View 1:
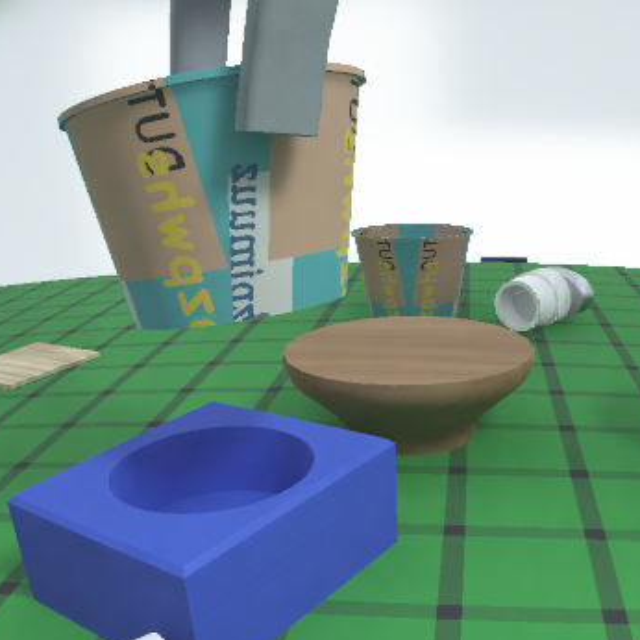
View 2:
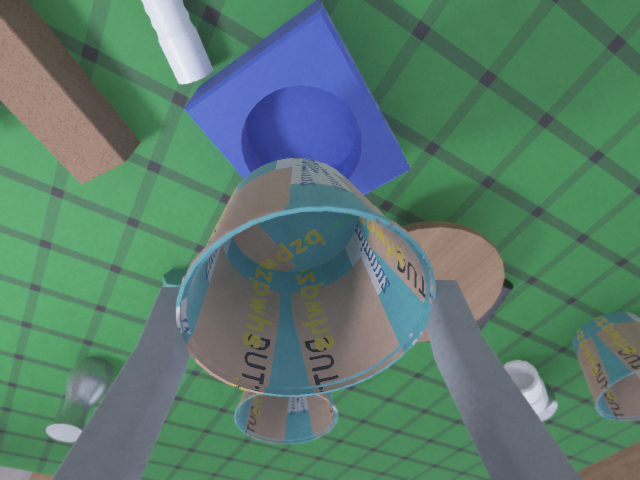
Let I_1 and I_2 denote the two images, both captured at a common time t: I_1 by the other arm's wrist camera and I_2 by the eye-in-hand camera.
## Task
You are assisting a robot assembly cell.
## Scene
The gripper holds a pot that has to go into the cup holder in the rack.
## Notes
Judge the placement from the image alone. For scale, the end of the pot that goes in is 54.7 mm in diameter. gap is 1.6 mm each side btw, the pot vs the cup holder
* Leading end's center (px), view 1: x=241, y=306
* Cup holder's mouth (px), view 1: x=210, y=464
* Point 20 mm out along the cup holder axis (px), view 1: x=202, y=397
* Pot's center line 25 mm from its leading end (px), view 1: x=227, y=211
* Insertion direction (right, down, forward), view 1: [0.04, 0.88, 0.48]
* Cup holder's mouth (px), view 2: x=302, y=147
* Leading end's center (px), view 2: x=294, y=220
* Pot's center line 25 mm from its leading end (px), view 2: x=300, y=256
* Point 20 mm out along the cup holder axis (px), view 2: x=301, y=166
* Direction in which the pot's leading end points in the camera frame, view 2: [-0.14, -0.57, 0.81]
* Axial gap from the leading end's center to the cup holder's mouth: 43.7 mm
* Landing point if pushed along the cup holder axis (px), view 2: x=295, y=170
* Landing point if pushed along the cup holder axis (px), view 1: x=256, y=460
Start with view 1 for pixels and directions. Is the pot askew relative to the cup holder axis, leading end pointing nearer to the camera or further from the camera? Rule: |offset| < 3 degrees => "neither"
Nearer
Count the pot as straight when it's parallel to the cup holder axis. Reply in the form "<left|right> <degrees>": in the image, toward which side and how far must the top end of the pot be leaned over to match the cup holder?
right 3
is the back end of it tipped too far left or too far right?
left
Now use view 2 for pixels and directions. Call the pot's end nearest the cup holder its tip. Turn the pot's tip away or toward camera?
toward
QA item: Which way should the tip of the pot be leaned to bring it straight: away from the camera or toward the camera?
The tip should be leaned 2° toward the camera.
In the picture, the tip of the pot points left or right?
left
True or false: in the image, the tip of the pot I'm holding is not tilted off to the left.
False
